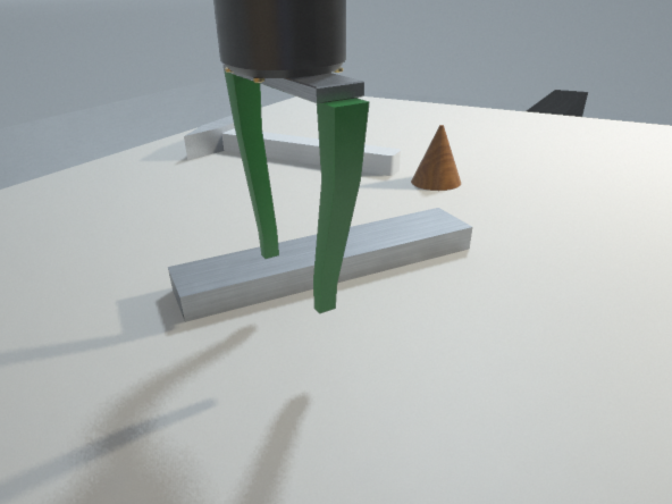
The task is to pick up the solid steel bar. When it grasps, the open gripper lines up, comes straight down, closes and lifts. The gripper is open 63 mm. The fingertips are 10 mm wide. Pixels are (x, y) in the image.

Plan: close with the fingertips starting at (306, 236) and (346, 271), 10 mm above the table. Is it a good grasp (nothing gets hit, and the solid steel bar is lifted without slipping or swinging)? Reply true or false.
true
